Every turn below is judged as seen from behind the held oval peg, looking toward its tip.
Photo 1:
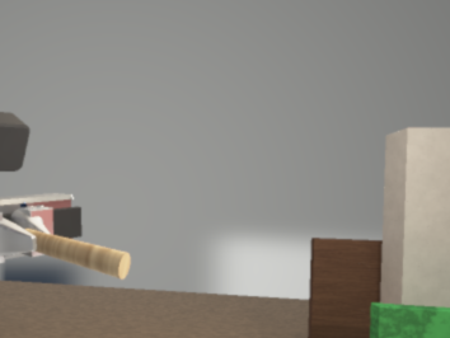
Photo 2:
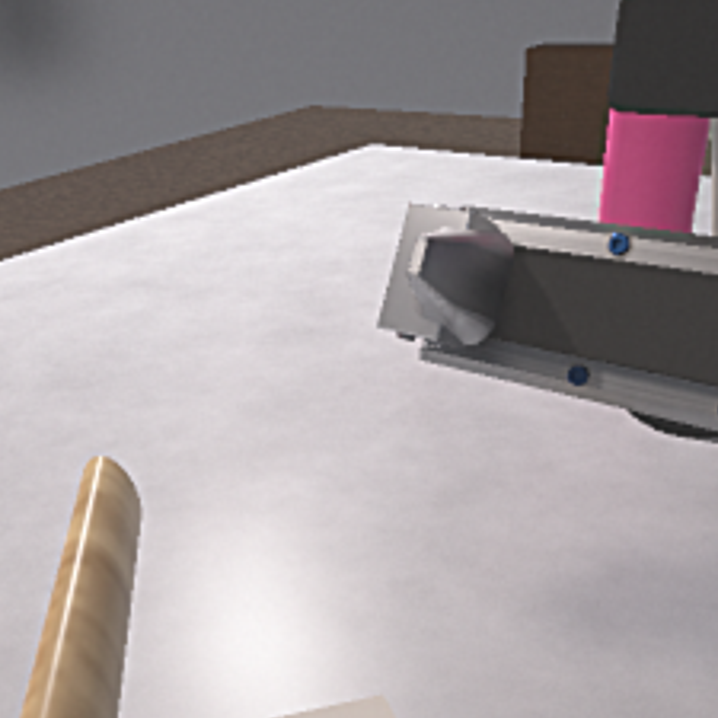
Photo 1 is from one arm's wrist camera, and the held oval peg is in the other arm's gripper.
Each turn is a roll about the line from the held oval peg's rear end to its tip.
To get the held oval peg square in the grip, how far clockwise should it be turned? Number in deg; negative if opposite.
18

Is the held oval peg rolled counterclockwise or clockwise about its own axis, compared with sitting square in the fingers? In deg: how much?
18° counterclockwise
